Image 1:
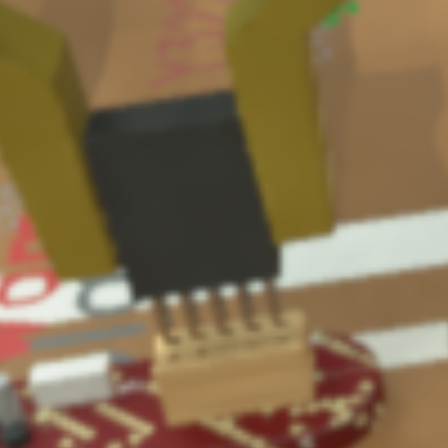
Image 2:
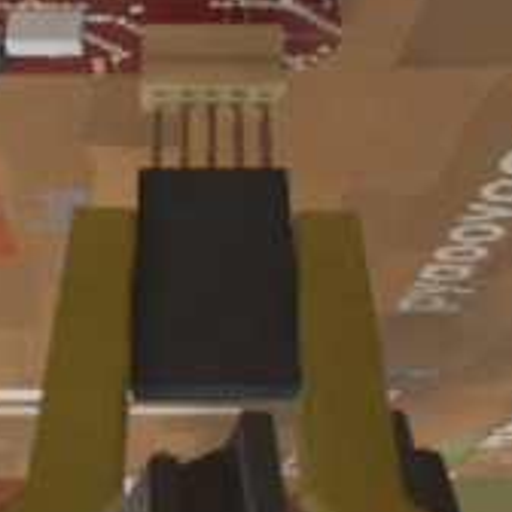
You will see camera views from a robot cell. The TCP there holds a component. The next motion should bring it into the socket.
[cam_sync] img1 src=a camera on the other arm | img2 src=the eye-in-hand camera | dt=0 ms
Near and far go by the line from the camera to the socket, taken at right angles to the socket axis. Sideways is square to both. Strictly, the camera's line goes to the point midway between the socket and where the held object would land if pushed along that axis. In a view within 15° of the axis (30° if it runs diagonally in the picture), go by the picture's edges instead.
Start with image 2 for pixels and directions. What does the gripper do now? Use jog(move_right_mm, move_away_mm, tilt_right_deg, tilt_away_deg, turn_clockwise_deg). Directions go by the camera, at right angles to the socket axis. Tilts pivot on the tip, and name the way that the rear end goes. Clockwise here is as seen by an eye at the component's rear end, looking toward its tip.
jog(0.2, 0.0, 0, 0, 0)
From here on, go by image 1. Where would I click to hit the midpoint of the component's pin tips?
(223, 325)
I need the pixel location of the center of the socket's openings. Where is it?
(228, 339)
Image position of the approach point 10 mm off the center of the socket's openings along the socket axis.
(211, 276)
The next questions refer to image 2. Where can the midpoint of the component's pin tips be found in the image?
(211, 117)
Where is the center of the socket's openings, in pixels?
(212, 101)
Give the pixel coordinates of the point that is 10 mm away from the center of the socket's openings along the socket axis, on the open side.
(213, 175)
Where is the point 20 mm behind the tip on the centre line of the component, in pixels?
(213, 280)
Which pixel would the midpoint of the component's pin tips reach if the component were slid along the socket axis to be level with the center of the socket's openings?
(211, 101)
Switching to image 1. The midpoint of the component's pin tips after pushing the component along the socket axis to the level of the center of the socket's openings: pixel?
(227, 339)
